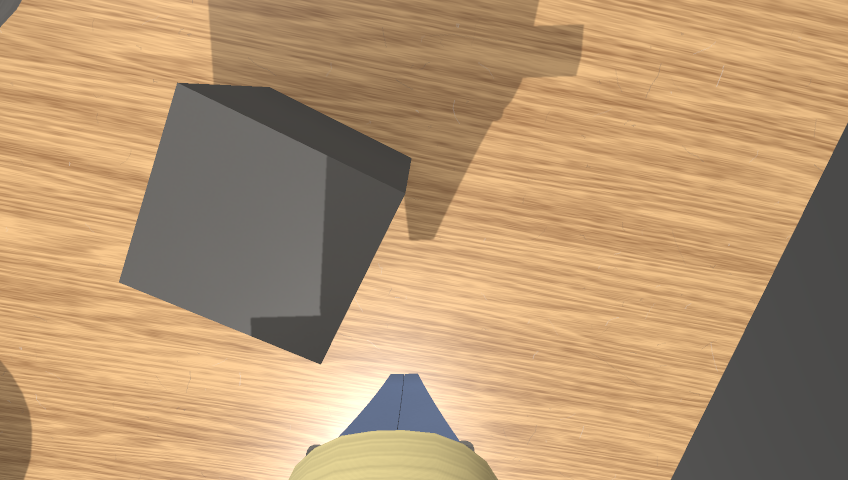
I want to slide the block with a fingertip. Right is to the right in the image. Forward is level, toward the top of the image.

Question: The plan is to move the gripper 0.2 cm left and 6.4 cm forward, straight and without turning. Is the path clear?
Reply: No.

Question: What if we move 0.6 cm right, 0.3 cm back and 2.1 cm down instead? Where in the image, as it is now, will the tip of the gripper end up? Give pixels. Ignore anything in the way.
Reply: (421, 353)

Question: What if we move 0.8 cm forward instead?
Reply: (404, 360)

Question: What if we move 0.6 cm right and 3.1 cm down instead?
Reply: (421, 334)

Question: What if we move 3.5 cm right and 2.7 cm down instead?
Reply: (487, 339)

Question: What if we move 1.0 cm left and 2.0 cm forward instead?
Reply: (375, 332)

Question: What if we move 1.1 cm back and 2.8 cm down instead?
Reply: (407, 360)
